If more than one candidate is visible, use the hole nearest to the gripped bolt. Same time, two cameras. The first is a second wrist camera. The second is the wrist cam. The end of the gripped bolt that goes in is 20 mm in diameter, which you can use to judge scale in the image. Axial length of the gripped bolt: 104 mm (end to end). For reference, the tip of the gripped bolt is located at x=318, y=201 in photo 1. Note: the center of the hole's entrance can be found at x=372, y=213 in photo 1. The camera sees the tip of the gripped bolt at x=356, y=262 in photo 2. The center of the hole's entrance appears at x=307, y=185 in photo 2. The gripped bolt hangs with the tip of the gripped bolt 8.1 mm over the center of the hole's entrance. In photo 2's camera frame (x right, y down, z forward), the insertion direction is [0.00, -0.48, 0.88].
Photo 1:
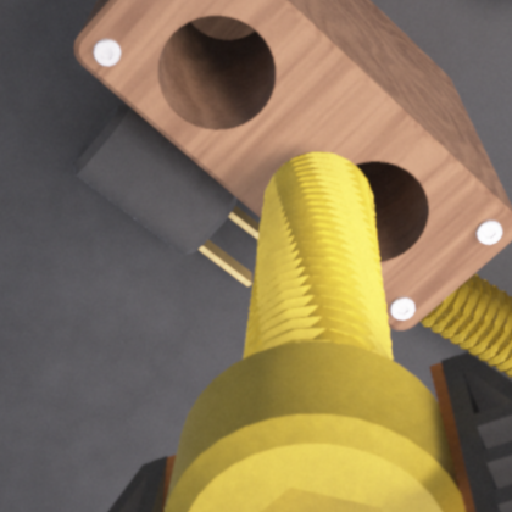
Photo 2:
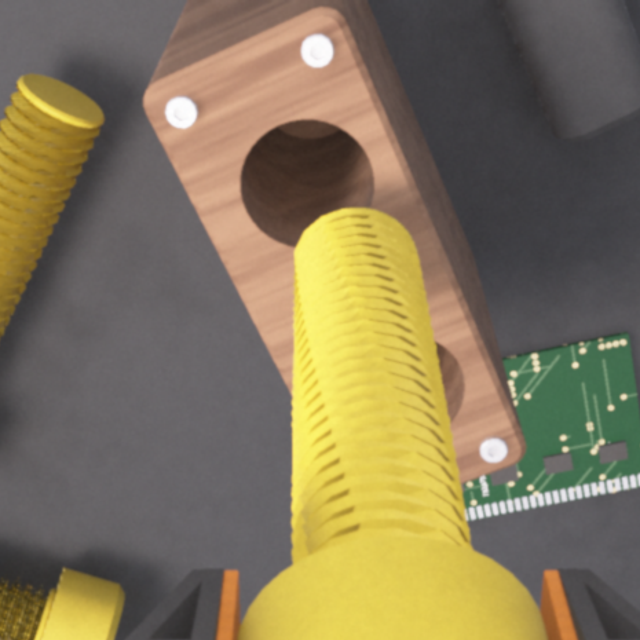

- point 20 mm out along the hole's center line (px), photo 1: x=382, y=260
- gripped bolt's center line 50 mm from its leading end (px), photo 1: x=317, y=320
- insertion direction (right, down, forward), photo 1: [0.01, -0.45, 0.89]
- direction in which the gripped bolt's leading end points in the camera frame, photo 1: [0.05, -0.39, 0.92]
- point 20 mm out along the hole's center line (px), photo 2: x=305, y=230
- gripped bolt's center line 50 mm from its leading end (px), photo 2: x=372, y=445
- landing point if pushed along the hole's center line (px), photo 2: x=355, y=243
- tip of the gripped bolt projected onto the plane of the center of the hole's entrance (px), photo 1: x=316, y=184
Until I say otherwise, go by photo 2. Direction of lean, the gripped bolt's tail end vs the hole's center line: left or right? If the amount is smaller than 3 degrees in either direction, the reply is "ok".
ok
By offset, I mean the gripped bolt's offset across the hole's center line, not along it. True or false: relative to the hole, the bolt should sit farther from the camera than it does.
False
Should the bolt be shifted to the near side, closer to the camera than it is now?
Yes
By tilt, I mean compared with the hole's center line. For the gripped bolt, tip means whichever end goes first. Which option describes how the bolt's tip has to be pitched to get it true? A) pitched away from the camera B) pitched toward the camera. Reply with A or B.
A
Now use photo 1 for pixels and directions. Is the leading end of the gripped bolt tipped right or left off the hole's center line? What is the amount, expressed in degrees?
right, 2 degrees
